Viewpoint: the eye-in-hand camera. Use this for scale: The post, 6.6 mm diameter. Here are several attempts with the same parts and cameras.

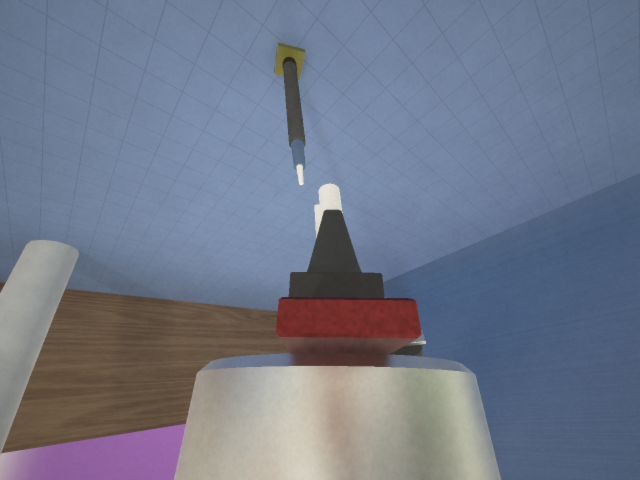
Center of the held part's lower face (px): [329, 190]
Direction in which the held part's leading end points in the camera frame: [-0.06, -0.84, 0.54]
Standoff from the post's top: 6.2 mm

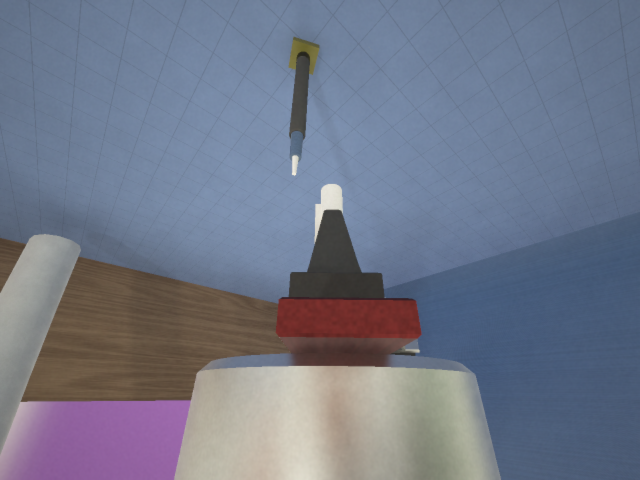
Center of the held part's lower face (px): [331, 190]
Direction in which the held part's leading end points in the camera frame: [0.01, -0.84, 0.54]
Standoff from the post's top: 10.7 mm

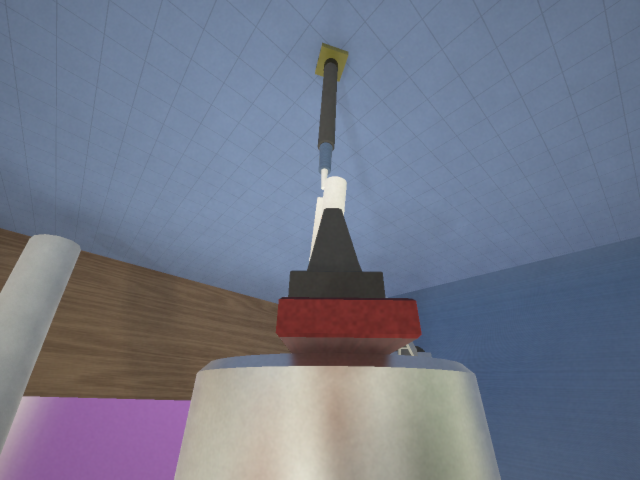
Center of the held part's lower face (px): [335, 182]
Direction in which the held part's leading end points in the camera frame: [0.11, -0.94, 0.33]
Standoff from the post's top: 1.0 mm

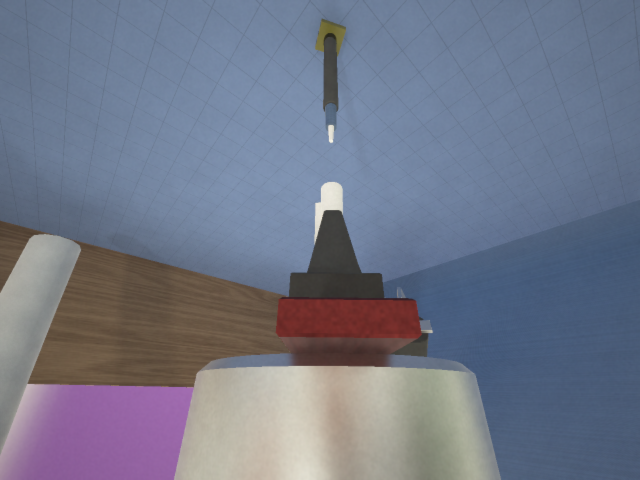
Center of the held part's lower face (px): [331, 188]
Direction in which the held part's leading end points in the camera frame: [0.01, -0.87, 0.49]
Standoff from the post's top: 32.1 mm

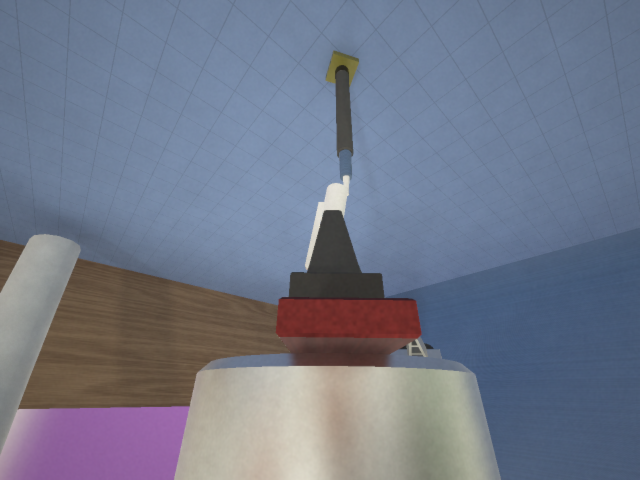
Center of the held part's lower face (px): [337, 190]
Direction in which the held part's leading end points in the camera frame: [0.16, -0.84, 0.51]
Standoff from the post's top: 0.8 mm

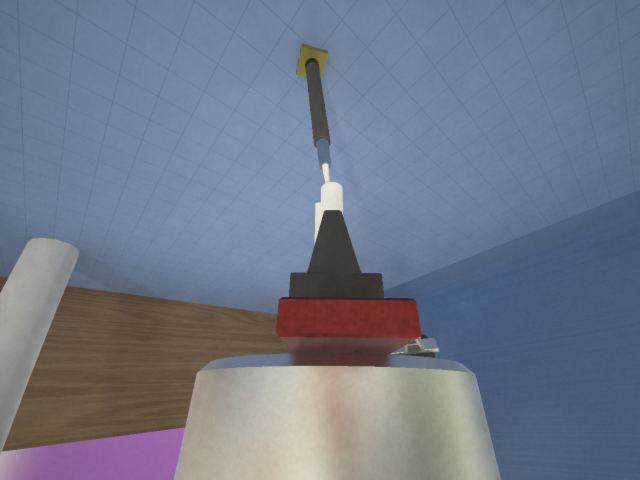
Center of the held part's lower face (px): [331, 188]
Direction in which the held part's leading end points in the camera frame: [0.01, -0.87, 0.49]
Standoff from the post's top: 4.0 mm

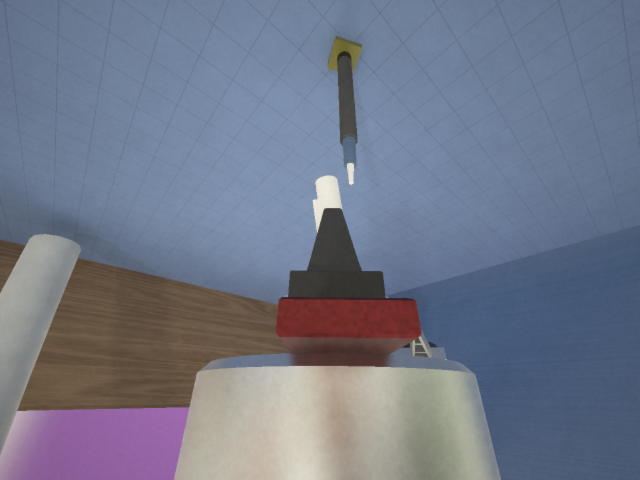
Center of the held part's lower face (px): [326, 181]
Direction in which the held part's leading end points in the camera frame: [-0.14, -0.95, 0.29]
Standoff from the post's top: 1.3 mm

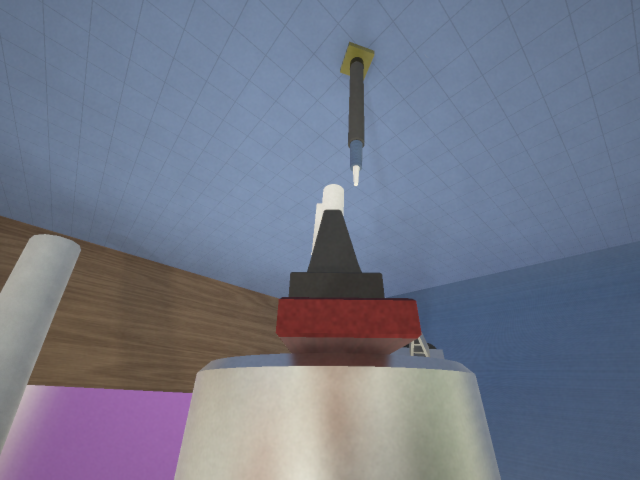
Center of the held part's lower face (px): [333, 191]
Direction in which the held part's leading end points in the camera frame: [0.07, -0.83, 0.55]
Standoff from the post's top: 5.7 mm
